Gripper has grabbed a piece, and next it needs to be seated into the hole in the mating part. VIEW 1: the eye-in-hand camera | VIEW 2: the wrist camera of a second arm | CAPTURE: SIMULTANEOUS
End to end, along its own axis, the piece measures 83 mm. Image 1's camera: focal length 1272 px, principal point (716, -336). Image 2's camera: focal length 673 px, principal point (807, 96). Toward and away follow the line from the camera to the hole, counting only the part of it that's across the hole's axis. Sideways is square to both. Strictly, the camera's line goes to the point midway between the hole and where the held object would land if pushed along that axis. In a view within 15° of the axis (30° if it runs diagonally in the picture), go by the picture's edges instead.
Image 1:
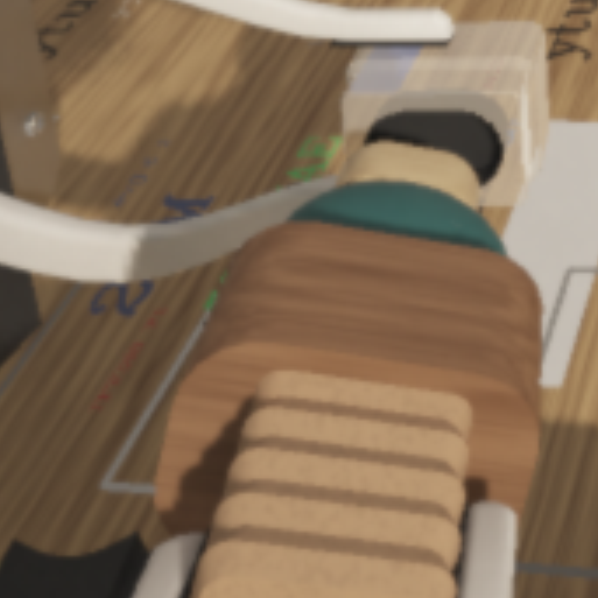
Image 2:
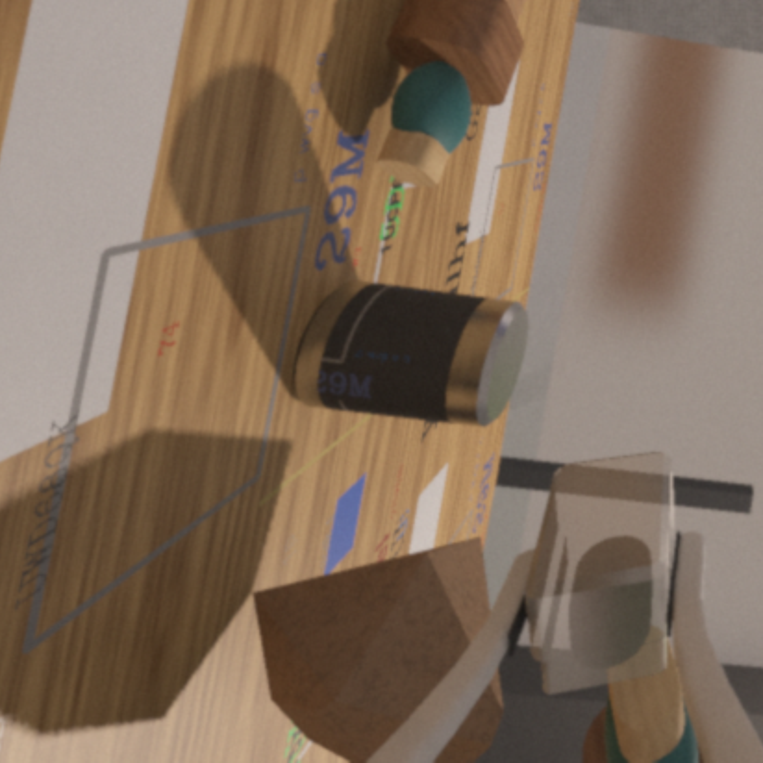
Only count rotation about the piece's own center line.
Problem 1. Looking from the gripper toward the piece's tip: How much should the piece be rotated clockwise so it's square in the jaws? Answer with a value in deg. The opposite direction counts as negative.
-16
